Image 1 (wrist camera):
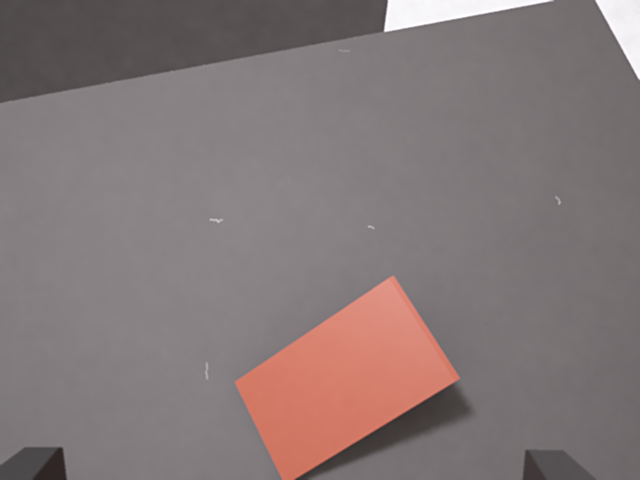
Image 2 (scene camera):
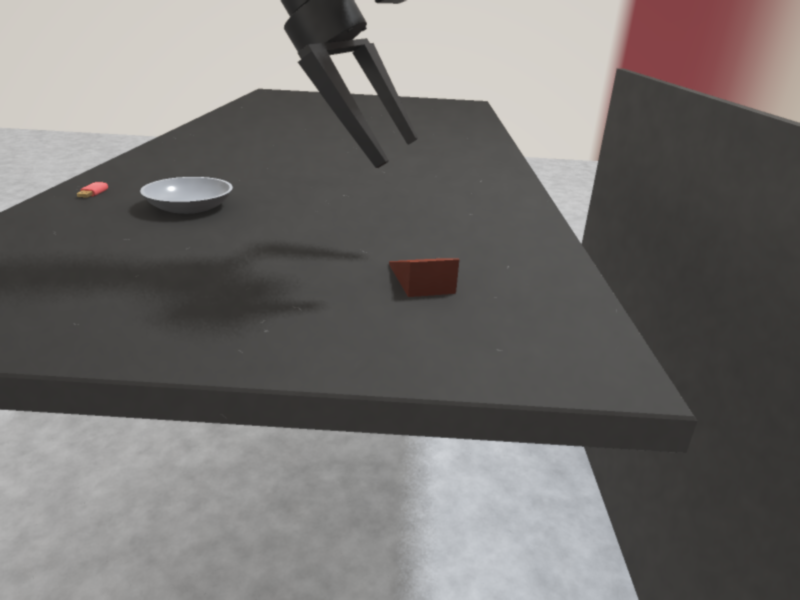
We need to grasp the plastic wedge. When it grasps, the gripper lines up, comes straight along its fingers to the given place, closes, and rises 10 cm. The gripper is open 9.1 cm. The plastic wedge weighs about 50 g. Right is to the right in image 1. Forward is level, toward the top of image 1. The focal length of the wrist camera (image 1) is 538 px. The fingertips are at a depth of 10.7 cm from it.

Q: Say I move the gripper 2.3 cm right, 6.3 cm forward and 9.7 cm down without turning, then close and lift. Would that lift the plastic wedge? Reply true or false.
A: false

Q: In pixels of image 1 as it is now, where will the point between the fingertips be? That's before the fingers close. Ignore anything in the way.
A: (366, 296)

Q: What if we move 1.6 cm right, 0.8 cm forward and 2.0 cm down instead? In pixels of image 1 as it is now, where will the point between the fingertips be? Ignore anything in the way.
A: (364, 427)

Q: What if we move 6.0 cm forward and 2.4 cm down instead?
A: (302, 235)
